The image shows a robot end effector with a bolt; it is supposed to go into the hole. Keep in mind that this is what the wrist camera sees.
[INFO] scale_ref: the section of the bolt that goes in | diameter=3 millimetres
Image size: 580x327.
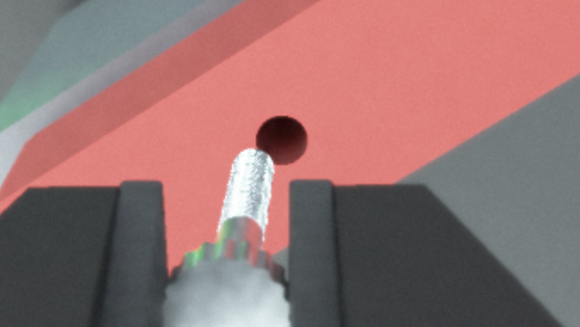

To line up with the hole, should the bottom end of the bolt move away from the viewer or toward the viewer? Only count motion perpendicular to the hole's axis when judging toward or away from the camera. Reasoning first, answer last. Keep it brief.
Tip at (253, 167), hole at (281, 140)
Gap along the axis ≈ 16.1 mm
Pushed straight in, it lands at (254, 107)
Its miss has a component of 33.4 px toward the viewer
Scale that way ≈ 11.57 px/mm
Offset = 33.4 / 11.57 = 2.9 mm
Answer: away
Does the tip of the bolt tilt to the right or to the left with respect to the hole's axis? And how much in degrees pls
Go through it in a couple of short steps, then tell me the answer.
Tip at (253, 167)
20 mm back along its center line: (233, 274)
If it were straight, that would be at (250, 273)
The difference has a component of 17.0 px to the left
At about 17.21 px/mm, that's 17.0 / 17.21 = 1.0 mm
Its back end leans asin(1.0 / 20) = 3° that way, so its tip points to the right
Answer: 3° right
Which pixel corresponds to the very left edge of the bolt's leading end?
(232, 167)
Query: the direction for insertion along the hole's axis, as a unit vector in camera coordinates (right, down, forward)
[0.05, -0.28, 0.96]
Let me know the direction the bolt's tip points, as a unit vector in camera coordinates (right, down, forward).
[0.10, -0.29, 0.95]
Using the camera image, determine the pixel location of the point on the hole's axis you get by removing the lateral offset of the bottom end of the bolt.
(284, 205)
